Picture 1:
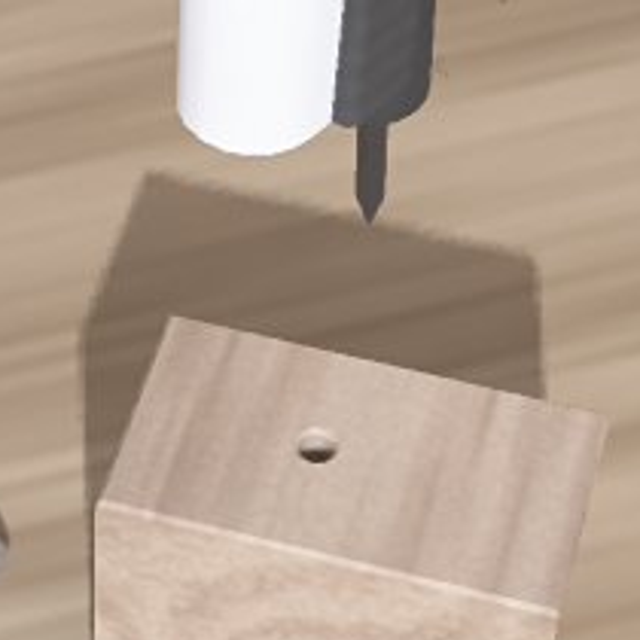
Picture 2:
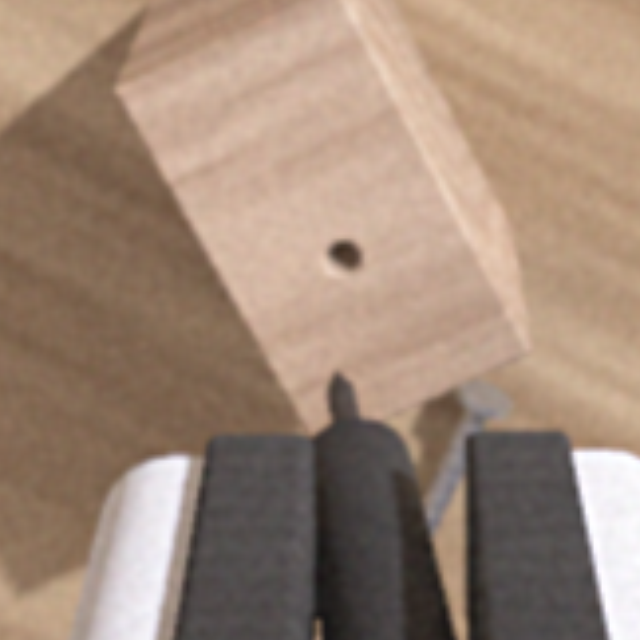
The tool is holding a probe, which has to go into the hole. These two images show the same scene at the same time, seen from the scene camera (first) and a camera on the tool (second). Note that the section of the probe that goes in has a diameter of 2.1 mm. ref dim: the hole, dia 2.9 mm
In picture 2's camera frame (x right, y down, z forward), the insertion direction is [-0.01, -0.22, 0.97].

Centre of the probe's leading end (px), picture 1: [369, 222]
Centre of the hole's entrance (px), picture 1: [316, 445]
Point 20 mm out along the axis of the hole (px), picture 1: [335, 275]
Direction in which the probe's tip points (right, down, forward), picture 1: [0.07, 0.48, 0.88]
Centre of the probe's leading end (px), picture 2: [336, 372]
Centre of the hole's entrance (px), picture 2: [342, 259]
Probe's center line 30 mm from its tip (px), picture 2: [380, 599]
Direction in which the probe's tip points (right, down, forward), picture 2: [-0.11, -0.22, 0.97]
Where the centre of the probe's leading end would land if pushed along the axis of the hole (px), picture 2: [342, 232]
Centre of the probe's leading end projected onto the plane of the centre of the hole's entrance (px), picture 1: [339, 462]
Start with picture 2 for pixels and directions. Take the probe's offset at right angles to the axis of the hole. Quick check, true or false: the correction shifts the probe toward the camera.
False
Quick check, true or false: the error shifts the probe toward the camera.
True
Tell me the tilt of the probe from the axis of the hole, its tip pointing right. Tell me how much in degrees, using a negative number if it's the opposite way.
-6
